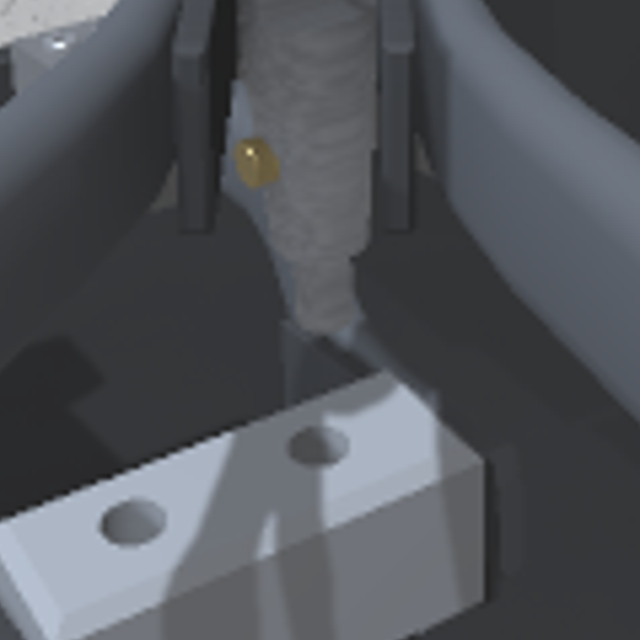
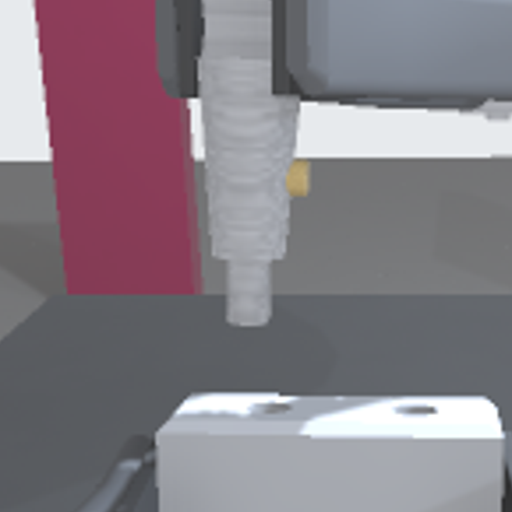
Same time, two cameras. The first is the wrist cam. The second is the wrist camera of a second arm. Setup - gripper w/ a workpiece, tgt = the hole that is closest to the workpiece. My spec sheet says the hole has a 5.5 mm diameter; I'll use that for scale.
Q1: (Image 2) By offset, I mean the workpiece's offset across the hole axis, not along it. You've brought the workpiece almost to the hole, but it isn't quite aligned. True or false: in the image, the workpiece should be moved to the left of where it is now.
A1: False
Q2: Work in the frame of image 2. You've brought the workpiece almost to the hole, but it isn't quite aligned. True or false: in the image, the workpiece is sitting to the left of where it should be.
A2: True
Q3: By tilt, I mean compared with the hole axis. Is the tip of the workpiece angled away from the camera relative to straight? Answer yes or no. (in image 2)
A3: yes
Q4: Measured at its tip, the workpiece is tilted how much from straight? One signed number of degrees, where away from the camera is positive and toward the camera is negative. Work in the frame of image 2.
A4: +2°
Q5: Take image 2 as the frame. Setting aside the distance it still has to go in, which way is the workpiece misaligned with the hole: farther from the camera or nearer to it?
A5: Nearer
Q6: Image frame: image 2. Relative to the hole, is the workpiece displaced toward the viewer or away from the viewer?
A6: Toward the viewer
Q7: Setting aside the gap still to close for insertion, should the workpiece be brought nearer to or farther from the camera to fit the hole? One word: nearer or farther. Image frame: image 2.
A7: farther
